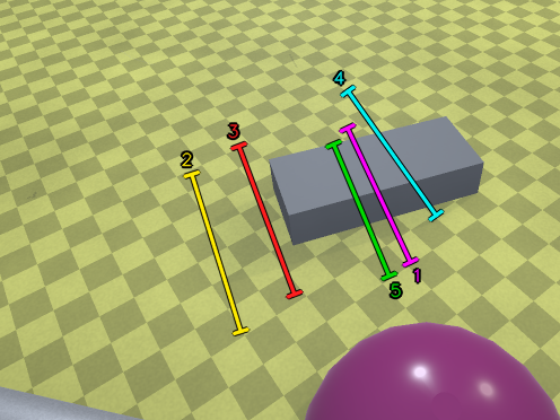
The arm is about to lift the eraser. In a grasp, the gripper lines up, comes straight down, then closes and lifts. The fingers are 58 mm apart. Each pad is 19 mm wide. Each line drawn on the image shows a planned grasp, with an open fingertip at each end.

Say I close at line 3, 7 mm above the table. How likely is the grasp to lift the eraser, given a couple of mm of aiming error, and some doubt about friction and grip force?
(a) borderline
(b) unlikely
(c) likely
c
